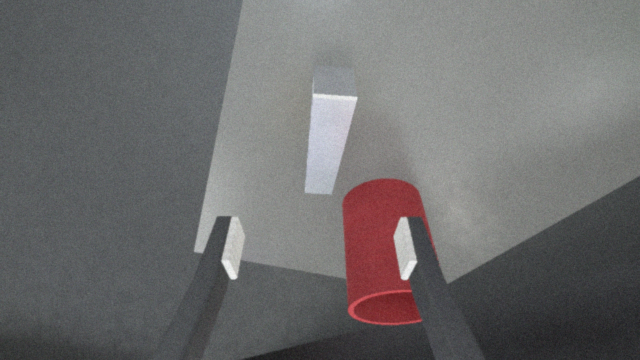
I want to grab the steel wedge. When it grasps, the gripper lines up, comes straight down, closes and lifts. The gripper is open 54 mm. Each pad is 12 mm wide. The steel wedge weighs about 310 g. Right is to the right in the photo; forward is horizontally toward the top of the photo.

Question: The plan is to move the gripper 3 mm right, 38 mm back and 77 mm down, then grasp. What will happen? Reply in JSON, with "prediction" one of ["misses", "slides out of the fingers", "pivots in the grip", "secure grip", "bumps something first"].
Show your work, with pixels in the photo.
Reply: Open fingertips: [279, 153] and [368, 153]
Their height above the table: 26 mm
Way in: clear.
Between the pads: nothing. They close 5 mm short of it.
Answer: {"prediction": "misses"}
